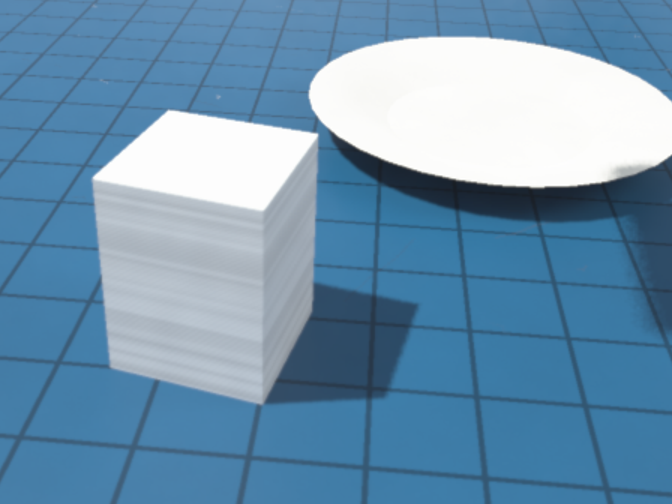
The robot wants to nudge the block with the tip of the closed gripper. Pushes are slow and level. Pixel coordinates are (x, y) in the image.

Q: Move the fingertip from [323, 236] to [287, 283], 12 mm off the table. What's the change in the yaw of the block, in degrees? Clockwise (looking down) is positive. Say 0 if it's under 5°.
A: 18
